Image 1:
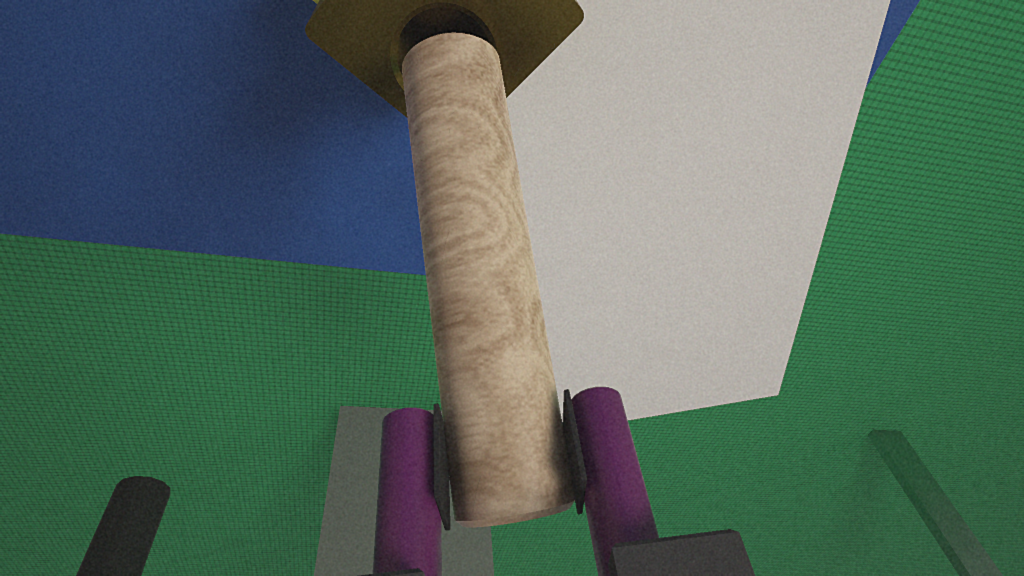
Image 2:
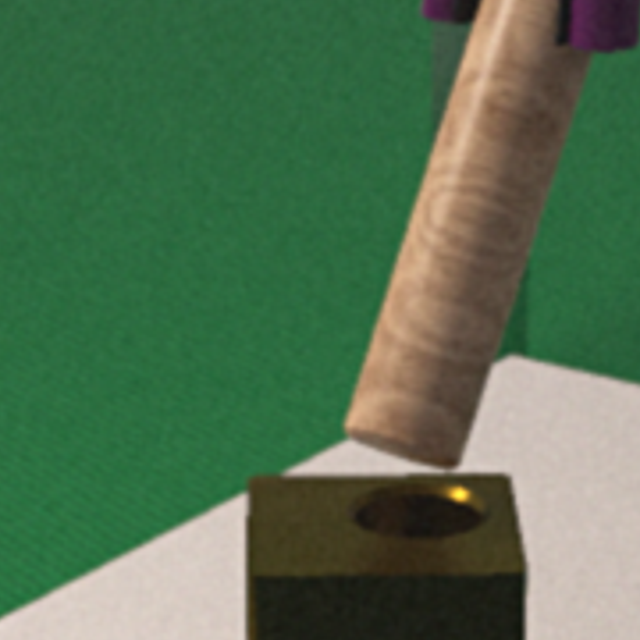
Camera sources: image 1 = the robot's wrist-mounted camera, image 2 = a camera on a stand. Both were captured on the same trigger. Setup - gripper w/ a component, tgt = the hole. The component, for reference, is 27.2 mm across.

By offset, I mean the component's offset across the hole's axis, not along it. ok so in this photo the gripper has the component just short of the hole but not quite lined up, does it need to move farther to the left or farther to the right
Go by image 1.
farther to the left
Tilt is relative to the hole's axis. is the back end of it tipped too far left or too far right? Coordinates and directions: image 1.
right
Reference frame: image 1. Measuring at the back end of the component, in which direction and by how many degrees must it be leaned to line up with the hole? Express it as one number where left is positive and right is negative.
+5°
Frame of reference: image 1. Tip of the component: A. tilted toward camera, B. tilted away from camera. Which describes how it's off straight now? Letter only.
A
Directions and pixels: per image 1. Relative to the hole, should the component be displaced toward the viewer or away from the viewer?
Away from the viewer
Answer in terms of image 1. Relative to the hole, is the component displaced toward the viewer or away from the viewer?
Toward the viewer
